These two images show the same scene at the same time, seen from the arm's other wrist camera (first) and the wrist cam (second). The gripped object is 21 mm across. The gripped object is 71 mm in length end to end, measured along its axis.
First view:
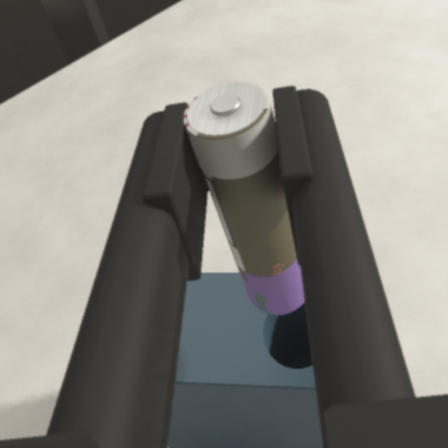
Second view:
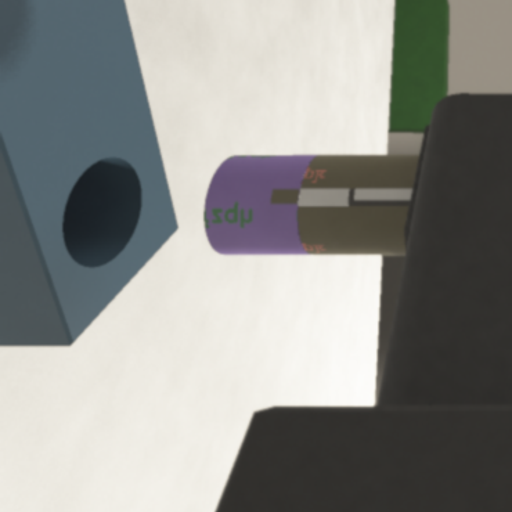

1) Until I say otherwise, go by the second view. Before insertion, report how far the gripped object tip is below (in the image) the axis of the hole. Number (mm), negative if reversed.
-1.5
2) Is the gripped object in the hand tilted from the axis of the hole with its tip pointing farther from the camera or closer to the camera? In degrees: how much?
2.3 degrees farther
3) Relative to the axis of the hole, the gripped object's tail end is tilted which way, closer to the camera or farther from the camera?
closer
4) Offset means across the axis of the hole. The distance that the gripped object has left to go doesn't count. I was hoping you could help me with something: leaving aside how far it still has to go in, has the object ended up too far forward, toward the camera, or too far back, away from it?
forward
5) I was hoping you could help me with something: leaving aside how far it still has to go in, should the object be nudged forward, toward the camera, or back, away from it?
back
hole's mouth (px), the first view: (296, 330)
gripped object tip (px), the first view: (278, 280)
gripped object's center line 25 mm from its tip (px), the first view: (263, 229)
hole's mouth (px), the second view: (106, 210)
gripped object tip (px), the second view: (230, 203)
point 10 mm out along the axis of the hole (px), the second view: (152, 210)
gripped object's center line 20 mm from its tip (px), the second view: (321, 203)
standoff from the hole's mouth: 27.6 mm
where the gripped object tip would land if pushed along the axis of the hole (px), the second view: (103, 203)
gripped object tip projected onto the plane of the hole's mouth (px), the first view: (290, 330)
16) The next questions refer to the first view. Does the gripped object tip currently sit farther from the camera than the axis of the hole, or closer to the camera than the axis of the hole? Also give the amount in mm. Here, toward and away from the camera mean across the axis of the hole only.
0.4 mm farther
